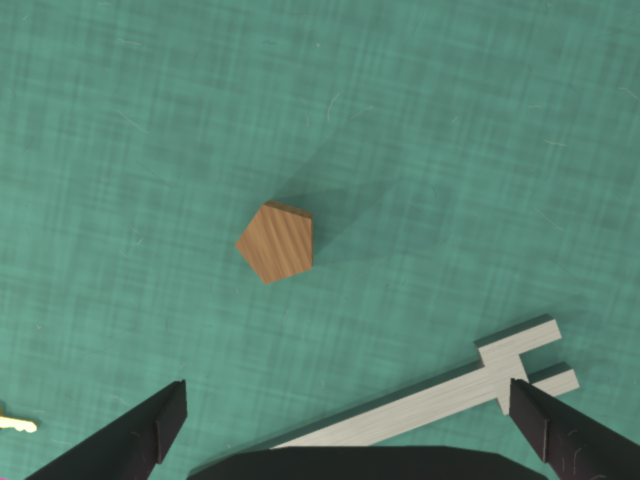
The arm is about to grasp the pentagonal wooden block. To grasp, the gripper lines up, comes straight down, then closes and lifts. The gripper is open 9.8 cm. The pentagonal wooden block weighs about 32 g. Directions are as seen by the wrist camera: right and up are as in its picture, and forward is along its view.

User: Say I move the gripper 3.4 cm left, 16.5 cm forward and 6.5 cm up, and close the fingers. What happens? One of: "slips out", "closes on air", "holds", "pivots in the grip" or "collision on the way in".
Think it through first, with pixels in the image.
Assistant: Open fingertips: (198, 213) and (358, 211)
Their height above the table: 1.2 cm
Way in: clear.
The fingers overlap it by 2.6 cm from their tips.
Width at the pads: 3.5 cm
Once gripped, the pads press on it about 20° from head-on.
Weight: about 32 g
Center of mass: (280, 239), 1.7 cm horizontally from the middle of where it's gripped
The pads can hold that.
Answer: holds
